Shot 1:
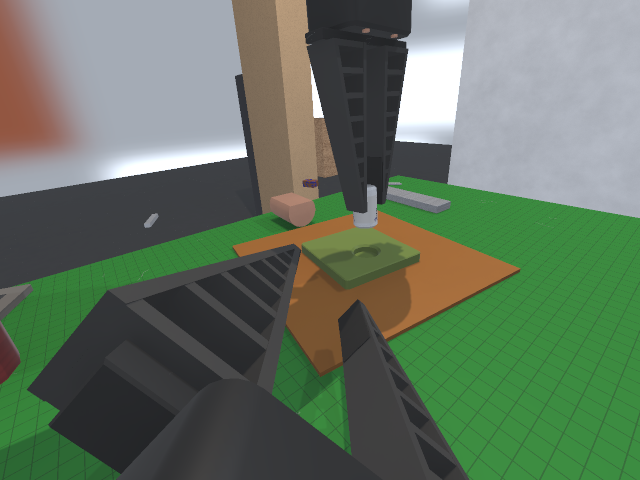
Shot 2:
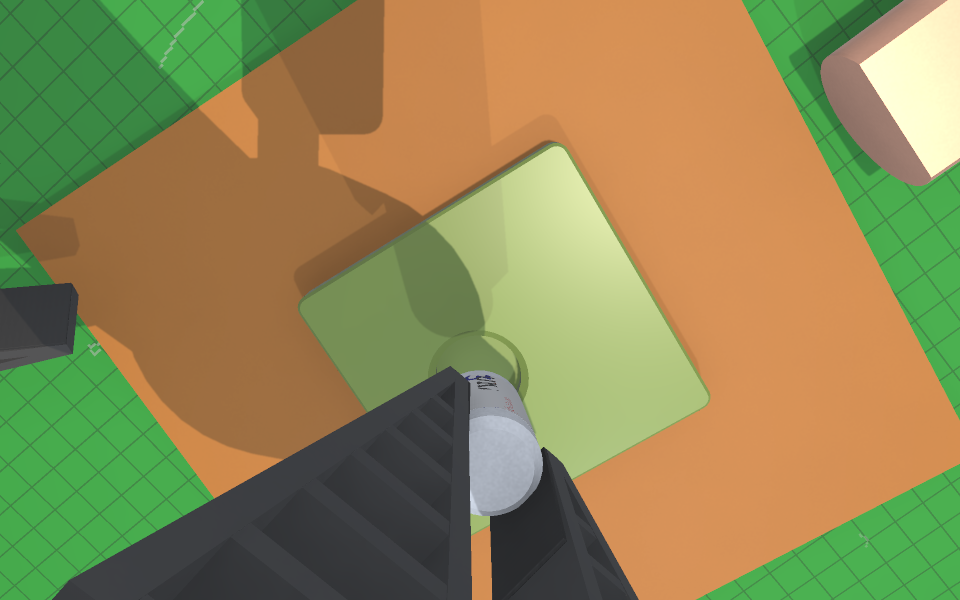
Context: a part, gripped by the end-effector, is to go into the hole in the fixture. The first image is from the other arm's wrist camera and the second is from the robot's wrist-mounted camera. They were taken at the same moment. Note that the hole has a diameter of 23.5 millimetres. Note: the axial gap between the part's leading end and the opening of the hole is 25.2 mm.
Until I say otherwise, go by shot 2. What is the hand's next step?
Tilt the part's back end 5.5 degrees left and 2.1 degrees to the far side, pivoting on its leading end. Then slide it straight in.
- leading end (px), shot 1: [365, 225]
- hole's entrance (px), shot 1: [365, 250]
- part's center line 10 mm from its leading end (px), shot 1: [365, 215]
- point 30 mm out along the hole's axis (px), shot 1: [366, 220]
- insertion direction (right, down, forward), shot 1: [0.06, 0.91, 0.40]
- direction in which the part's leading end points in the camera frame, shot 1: [0.08, 0.95, 0.31]
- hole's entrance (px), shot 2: [478, 379]
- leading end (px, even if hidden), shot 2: [477, 410]
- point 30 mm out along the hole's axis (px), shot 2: [474, 419]
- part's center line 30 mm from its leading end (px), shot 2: [488, 459]
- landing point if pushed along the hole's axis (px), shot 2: [480, 377]
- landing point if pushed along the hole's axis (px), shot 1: [365, 250]
